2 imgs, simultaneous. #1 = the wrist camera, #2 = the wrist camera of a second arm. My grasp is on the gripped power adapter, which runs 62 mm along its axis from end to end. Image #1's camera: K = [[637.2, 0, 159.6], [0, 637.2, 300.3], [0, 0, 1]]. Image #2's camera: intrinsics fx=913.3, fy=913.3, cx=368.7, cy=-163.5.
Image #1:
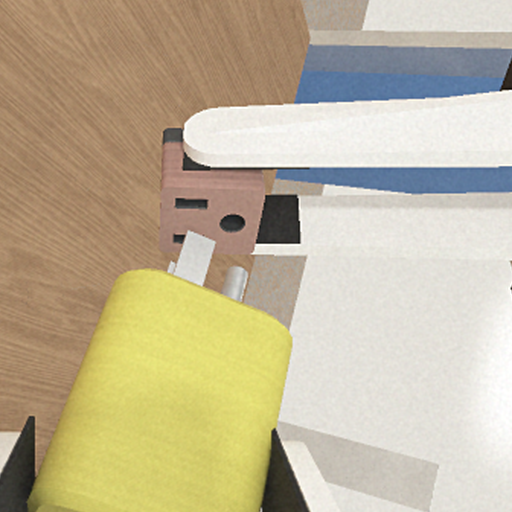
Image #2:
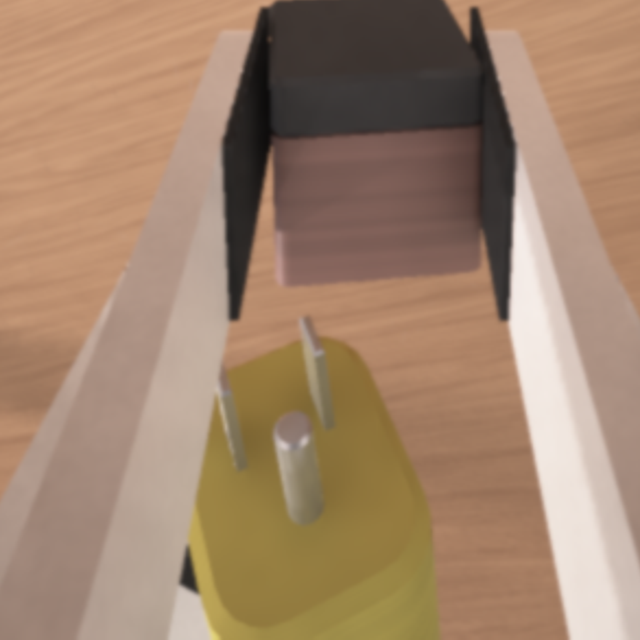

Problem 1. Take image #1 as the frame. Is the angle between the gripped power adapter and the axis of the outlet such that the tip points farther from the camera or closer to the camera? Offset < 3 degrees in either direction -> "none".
closer

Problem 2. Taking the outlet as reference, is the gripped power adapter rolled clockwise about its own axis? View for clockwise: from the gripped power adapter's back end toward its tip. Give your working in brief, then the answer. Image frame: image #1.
Across its tip, its midline runs from (179, 247) to (247, 275)
Matched to the outlet, that would run from (177, 252) to (249, 269)
So it's rolled about 16° clockwise
=> yes

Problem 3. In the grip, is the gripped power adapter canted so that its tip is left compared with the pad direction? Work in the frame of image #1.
no

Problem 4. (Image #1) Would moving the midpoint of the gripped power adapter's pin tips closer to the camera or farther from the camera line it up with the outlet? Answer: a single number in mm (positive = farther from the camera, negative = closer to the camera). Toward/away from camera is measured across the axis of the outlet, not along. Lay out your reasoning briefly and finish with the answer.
Image #1: tip at (213, 261), outlet at (209, 222)
Image #2: tip at (278, 386), outlet at (368, 213)
Let g be the gap along the axis, d the offset away from image #1's camera, and s the offset to the right in image #1
s ≈ 0.5 mm
In image #1 it looks 8.4 mm out along the axis: 0.7 g + 0.71 d = 8.4
In image #2 it looks -11.8 mm across the axis (right is positive): 1.0 d - 0.01 s = -11.8
Solving: g = 24.0 mm, d = -11.8 mm
=> 11.8
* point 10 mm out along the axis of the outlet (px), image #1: (210, 251)
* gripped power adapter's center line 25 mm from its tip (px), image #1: (184, 358)
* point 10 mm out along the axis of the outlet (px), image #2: (369, 285)
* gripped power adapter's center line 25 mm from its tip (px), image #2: (299, 502)
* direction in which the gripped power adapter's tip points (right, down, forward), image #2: [-0.07, -0.90, -0.42]
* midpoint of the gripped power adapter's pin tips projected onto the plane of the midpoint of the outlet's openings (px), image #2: (273, 216)
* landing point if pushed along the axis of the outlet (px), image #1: (210, 188)
